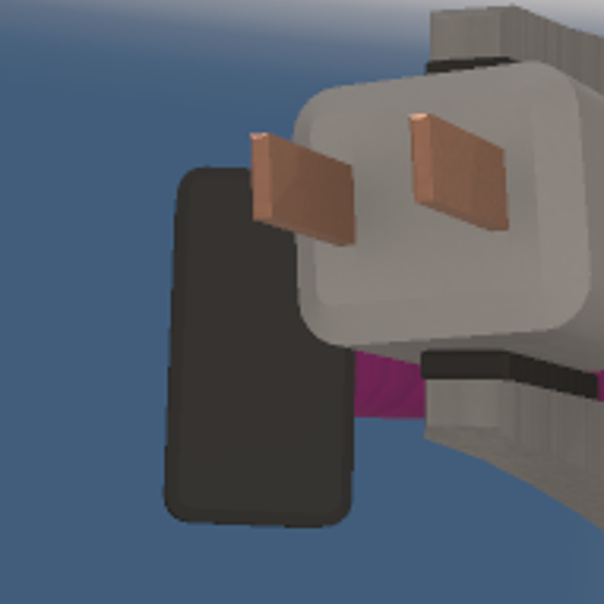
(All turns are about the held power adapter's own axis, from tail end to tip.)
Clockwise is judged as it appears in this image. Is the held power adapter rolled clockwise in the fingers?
no

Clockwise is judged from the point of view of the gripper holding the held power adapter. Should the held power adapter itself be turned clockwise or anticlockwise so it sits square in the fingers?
anticlockwise
